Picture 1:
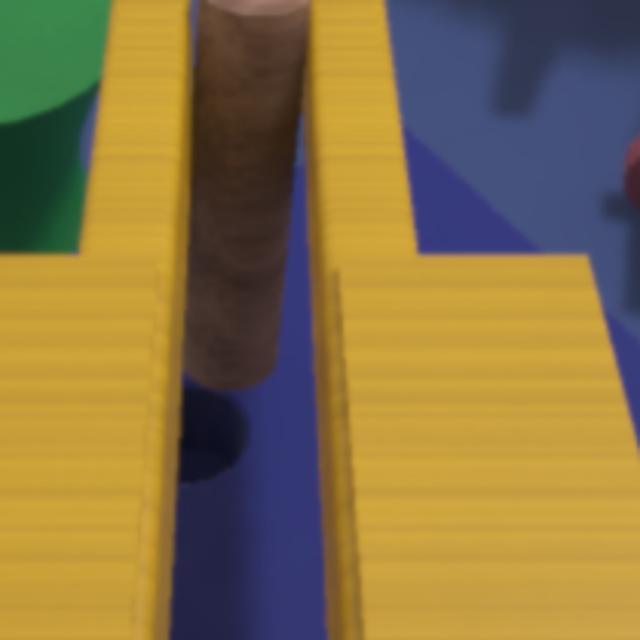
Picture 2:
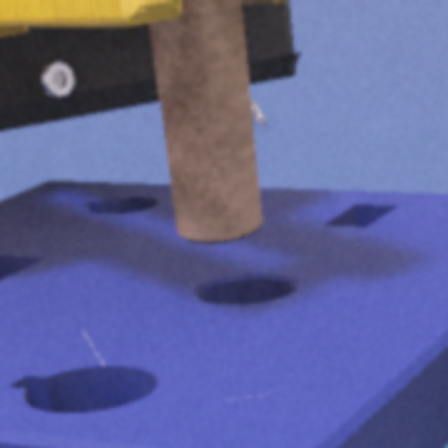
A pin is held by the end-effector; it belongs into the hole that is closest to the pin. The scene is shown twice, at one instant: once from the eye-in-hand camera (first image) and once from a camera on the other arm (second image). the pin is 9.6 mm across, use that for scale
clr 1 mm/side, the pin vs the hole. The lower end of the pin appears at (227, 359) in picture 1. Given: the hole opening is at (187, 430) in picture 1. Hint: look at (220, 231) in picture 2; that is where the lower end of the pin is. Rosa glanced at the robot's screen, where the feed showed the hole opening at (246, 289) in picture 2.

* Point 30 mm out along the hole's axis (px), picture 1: (180, 194)
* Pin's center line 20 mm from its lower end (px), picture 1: (240, 191)
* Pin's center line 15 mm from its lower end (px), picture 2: (204, 91)
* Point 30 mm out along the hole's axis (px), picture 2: (222, 6)
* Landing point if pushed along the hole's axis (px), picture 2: (226, 299)
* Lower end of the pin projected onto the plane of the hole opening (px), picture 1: (228, 414)
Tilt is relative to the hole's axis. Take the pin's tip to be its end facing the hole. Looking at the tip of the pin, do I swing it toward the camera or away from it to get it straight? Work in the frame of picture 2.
Toward
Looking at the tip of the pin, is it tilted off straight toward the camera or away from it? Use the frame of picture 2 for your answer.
Away
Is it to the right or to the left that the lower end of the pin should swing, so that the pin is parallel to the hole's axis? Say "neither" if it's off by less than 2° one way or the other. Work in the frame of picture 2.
neither
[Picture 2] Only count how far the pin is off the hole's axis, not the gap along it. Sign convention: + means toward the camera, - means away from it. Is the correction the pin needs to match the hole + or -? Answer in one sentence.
The correction is -.
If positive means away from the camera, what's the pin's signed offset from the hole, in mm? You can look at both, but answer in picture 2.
-4 mm
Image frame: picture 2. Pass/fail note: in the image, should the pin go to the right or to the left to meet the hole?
To the right
